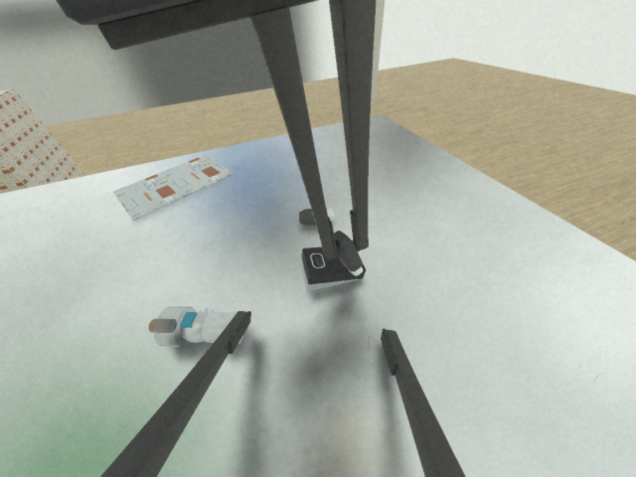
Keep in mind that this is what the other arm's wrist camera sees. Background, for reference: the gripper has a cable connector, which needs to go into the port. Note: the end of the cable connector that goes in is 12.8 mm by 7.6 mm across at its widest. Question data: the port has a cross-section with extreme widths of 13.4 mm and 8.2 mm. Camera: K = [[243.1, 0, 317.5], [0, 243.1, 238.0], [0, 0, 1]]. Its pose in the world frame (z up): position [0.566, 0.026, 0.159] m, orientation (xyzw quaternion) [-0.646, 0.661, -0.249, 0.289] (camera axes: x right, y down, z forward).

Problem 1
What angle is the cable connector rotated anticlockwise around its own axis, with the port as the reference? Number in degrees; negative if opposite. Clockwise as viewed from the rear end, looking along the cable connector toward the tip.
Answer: 17.1
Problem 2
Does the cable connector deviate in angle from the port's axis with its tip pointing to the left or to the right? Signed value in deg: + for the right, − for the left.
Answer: 30.1
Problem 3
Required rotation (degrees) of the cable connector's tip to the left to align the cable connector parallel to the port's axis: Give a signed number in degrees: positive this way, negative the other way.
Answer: 30.1
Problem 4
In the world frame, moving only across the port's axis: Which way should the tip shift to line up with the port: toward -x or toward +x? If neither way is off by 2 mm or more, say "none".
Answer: +x
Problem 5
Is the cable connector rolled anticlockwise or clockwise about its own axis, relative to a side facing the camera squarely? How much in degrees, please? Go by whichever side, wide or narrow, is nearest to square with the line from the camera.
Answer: Anticlockwise, 17.9°
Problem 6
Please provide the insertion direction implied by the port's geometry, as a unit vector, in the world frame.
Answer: [-0.04, 0.19, -0.98]
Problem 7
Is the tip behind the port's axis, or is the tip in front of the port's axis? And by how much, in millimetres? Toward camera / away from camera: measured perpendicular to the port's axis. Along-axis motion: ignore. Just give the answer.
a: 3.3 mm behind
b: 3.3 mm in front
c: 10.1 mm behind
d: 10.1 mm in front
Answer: b
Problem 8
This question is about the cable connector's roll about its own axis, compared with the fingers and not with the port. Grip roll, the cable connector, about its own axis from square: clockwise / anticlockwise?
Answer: Anticlockwise
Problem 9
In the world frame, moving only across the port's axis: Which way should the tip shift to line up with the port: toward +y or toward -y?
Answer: +y
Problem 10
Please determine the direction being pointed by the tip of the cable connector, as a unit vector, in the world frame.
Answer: [-0.10, -0.33, -0.94]
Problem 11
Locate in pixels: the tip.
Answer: (354, 269)
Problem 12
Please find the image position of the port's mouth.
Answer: (317, 260)
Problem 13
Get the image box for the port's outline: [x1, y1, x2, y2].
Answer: [311, 253, 324, 267]
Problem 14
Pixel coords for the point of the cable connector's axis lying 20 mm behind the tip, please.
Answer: (345, 250)
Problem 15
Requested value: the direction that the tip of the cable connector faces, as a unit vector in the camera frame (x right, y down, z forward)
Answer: [0.39, 0.71, 0.58]
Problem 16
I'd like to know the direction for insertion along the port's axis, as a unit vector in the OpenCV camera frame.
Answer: [-0.13, 0.73, 0.67]
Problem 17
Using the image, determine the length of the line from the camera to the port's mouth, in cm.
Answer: 18.5 cm
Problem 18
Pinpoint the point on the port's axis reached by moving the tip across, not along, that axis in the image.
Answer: (318, 256)
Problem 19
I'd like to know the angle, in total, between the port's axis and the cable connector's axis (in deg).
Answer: 30.4°
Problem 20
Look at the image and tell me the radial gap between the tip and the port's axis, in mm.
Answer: 28.5 mm
